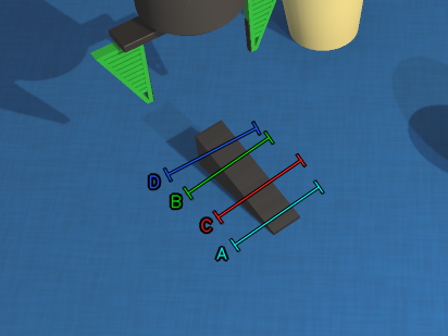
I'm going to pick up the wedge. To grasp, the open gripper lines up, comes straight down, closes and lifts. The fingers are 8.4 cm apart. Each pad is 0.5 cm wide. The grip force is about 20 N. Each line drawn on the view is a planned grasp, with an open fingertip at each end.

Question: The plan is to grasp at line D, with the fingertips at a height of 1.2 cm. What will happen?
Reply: It's held firmly, and lifts cleanly.
